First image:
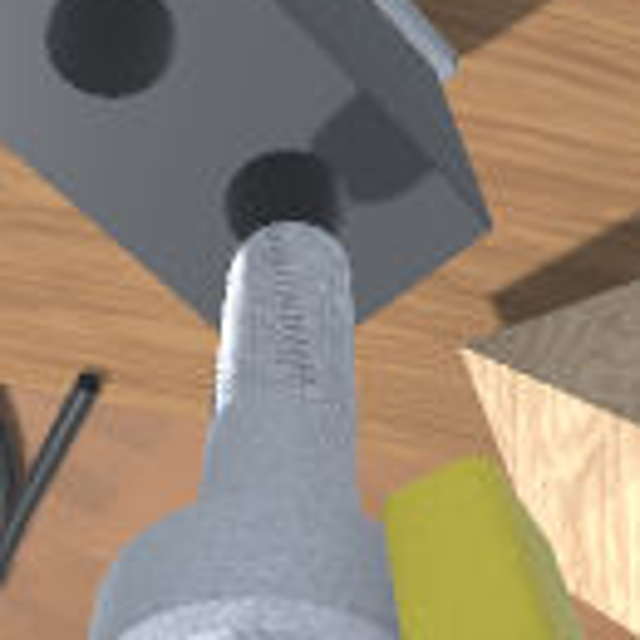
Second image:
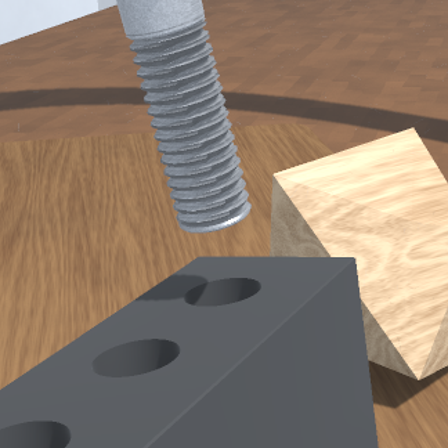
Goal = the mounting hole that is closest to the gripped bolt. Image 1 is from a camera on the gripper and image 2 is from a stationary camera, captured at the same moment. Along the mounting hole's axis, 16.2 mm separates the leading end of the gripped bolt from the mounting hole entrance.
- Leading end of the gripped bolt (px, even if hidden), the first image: (291, 275)
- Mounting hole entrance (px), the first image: (285, 204)
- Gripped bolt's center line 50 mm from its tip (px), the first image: (277, 508)
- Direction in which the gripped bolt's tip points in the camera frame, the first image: [0.09, -0.54, 0.84]
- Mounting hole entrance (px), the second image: (222, 291)
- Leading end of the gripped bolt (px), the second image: (215, 218)
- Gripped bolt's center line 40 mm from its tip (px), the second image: (165, 27)
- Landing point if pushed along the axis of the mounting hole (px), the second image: (227, 290)
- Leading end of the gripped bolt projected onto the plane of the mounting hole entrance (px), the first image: (284, 212)
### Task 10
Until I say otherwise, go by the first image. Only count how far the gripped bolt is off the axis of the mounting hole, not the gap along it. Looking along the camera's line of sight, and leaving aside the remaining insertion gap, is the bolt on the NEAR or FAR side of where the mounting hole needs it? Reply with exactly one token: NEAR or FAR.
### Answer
FAR
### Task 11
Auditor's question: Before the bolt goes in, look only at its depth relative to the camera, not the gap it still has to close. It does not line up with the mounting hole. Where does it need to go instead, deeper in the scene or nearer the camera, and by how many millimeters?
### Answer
Nearer the camera, 1 mm
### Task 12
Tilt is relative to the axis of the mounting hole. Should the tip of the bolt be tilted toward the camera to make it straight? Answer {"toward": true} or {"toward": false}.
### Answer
{"toward": true}
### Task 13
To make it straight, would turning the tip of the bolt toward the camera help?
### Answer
Yes
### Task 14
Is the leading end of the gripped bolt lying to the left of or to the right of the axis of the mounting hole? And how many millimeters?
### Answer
0 mm
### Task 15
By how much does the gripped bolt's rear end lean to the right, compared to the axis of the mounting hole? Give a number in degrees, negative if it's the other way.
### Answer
-4
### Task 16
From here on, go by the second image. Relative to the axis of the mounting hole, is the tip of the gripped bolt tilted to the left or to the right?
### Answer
Right
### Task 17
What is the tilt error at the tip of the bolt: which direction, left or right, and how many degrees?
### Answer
Right, 5°
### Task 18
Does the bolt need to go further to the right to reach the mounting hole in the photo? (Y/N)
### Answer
N
